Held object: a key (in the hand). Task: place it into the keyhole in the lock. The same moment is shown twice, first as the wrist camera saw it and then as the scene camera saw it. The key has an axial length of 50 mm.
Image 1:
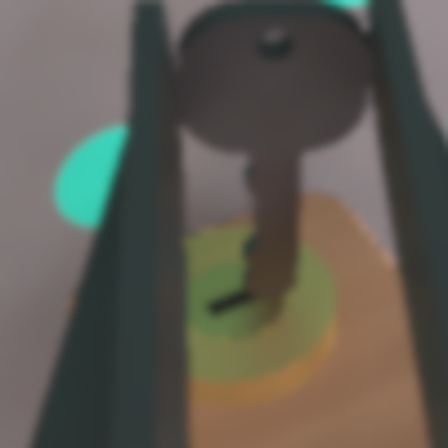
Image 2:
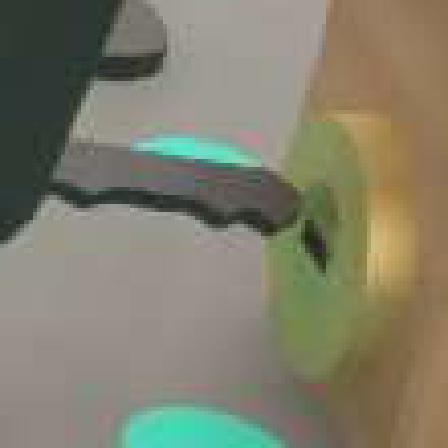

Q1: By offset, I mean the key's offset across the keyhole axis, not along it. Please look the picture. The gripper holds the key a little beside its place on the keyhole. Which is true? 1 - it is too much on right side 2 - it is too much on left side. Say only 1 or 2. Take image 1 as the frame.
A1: 1
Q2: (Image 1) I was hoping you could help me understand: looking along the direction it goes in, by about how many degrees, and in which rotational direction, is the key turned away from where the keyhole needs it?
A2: 23° clockwise
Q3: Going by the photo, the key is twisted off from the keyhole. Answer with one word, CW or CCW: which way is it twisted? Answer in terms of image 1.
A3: CW
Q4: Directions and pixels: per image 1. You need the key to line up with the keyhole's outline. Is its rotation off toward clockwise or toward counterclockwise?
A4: It's off toward clockwise.
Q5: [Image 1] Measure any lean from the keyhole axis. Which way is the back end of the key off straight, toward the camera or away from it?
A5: Toward the camera, by 5°.
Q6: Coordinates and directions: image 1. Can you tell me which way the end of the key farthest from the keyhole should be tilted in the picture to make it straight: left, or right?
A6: Left
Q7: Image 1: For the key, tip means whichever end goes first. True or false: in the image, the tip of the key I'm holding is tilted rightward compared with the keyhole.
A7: False
